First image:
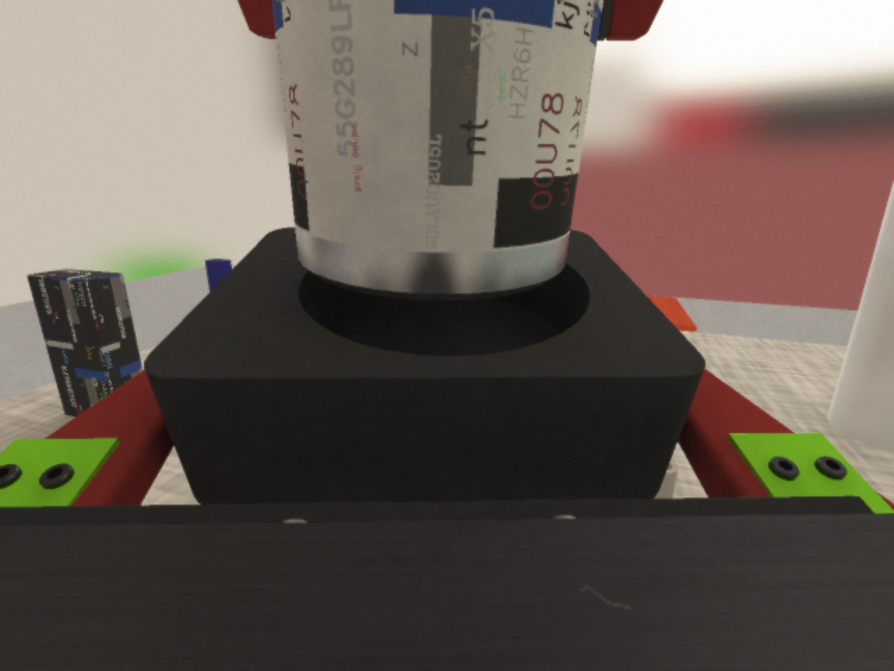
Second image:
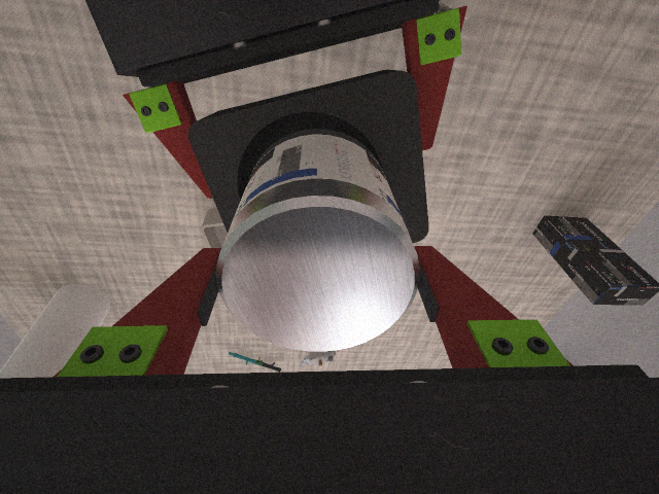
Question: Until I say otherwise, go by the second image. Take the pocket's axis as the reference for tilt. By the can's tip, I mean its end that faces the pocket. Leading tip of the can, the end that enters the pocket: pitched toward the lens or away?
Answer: Toward the lens
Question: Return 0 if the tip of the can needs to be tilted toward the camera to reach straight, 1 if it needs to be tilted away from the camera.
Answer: 1
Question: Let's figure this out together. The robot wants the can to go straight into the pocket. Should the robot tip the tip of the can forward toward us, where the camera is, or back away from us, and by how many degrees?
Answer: Back away from us, 6.3 degrees.
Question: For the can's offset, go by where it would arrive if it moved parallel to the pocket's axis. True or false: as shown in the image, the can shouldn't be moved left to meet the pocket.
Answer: False
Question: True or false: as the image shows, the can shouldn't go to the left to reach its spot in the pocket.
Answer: False
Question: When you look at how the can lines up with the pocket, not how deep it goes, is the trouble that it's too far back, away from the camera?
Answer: Yes
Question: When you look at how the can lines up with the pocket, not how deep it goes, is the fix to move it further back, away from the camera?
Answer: No
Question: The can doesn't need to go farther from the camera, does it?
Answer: No, it doesn't.
